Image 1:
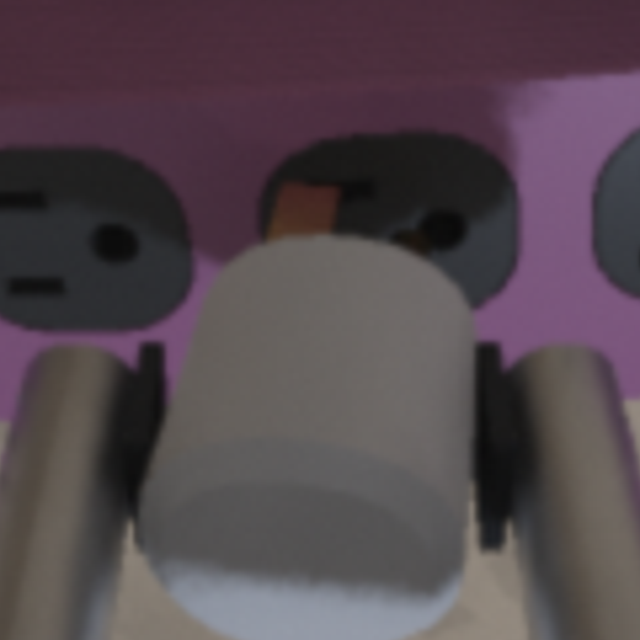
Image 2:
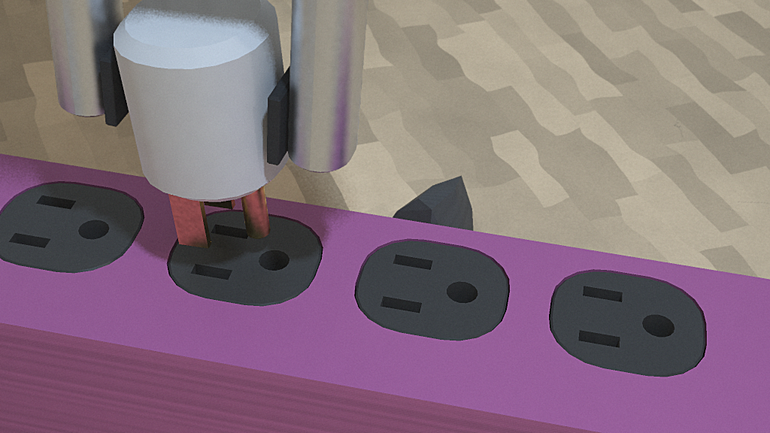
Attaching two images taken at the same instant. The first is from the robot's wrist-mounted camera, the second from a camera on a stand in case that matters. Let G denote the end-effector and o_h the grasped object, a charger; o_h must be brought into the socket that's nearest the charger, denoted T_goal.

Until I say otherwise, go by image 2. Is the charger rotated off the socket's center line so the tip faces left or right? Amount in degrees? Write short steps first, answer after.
Tip at (231, 228)
30 mm back along its center line: (209, 103)
If it were straight, that would be at (224, 104)
The difference has a component of 15.5 px left
At about 5.48 px/mm, that's 15.5 / 5.48 = 2.8 mm
Its back end leans asin(2.8 / 30) = 5° that way, so its tip points right
Answer: Right, 5°

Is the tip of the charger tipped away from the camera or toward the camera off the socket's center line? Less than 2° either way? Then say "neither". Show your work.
If it were straight, the charger would be seen about 50° from end-on
It's seen about 51° from end-on
Its back end leans 51 - 50 = 1° away from the camera, so its tip points toward the camera
Answer: neither

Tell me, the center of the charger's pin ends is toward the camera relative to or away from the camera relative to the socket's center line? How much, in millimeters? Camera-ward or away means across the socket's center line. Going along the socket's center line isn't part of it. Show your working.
Image 2: tip at (231, 228), socket at (245, 255)
Image 1: tip at (357, 238), socket at (390, 234)
Let g be the gap along the axis, d the offset away from image 2's camera, and s the offset to the right in image 2
s ≈ -2.6 mm
In image 2 it looks 5.5 mm out along the axis: 0.75 g + 0.66 d = 5.5
In image 1 it looks 0.4 mm out along the axis: 0.58 g - 0.76 d - 0.29 s = 0.4
Solving: g = 4.1 mm, d = 3.6 mm
Answer: Away, 3.6 mm

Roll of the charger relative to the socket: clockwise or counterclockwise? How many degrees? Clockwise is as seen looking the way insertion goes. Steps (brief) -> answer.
Across its tip, its midline runs from (194, 223) to (269, 234)
Matched to the socket, that would run from (193, 225) to (270, 232)
So it's rolled about 5° clockwise
Answer: Clockwise, 5°

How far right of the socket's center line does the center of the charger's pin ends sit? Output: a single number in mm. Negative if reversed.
-2.6

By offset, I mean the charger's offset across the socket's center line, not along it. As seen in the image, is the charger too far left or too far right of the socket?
Too far left

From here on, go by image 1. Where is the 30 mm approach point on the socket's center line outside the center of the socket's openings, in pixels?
(394, 410)

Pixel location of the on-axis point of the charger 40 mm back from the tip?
(309, 501)

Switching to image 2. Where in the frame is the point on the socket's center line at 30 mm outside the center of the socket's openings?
(240, 133)

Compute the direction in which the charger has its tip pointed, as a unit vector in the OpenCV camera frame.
[0.05, 0.78, 0.63]

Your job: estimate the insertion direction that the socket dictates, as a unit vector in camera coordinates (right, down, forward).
[-0.05, 0.77, 0.63]

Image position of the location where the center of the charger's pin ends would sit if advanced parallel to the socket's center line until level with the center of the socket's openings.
(232, 244)

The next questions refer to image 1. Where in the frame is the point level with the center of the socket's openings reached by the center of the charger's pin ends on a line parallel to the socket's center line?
(357, 217)

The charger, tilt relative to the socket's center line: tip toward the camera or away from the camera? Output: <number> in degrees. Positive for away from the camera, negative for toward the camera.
-1

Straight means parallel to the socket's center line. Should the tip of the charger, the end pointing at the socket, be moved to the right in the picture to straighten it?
No

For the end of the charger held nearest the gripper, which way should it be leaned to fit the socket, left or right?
right

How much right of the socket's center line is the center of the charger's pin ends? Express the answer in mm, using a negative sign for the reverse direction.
-3.7
